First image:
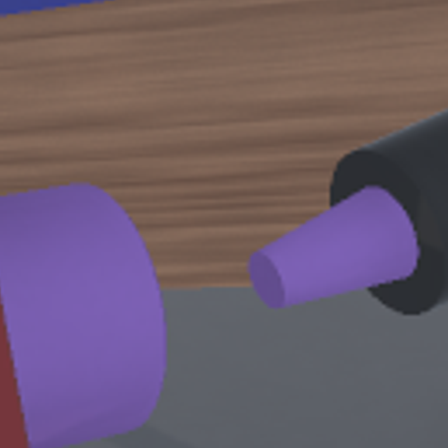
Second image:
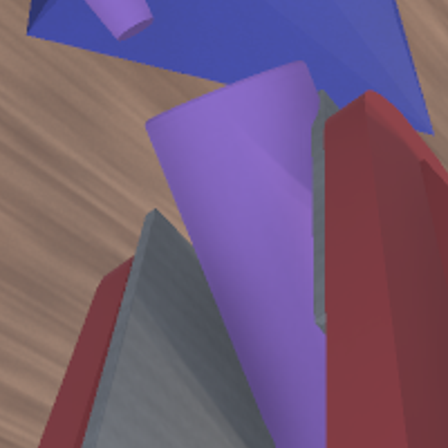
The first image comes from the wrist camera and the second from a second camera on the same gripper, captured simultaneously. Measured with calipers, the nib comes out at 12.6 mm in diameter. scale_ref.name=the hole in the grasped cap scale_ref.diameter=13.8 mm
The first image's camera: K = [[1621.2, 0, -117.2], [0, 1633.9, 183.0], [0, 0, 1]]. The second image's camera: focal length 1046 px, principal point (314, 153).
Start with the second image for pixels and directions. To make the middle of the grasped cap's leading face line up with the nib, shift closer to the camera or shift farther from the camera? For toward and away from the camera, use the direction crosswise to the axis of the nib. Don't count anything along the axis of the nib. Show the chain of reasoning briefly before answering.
The second image: leading end at (224, 91), nib at (135, 29)
The first image: leading end at (102, 306), nib at (266, 280)
Let g be the gap along the axis, d the offset away from the second image's camera, and s the offset to the right in the second image
s ≈ 4.0 mm
In the second image it looks 9.2 mm out along the axis: 0.98 g + 0.2 d = 9.2
In the first image it looks -2.4 mm across the axis (down is positive): -0.8 d + 0.6 s = -2.4
Solving: g = 8.2 mm, d = 6.0 mm
=> Closer
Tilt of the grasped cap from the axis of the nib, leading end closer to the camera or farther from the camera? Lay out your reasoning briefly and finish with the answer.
If it were straight, the grasped cap would be seen about 83° from end-on
It's seen about 87° from end-on
Its rear end leans 87 - 83 = 4° farther from the camera, so its leading end points closer to the camera
=> Closer
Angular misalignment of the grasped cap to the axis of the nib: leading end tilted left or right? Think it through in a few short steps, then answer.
Leading end at (224, 91)
20 mm back along its center line: (301, 284)
If it were straight, that would be at (334, 269)
The difference has a component of 35.6 px left
At about 10.46 px/mm, that's 35.6 / 10.46 = 3.4 mm
Its rear end leans asin(3.4 / 20) = 10° that way, so its leading end points right
=> Right
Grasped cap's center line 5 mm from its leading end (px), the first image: (34, 320)
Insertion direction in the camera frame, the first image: [0.90, -0.32, 0.29]
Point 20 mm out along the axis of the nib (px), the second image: (252, 219)
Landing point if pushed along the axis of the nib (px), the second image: (179, 18)
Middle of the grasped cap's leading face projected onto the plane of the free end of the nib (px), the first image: (206, 265)
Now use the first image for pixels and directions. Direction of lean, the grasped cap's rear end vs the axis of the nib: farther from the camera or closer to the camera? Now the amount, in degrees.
Closer, 6°
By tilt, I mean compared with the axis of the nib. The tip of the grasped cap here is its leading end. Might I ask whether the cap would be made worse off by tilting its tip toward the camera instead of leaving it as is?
No
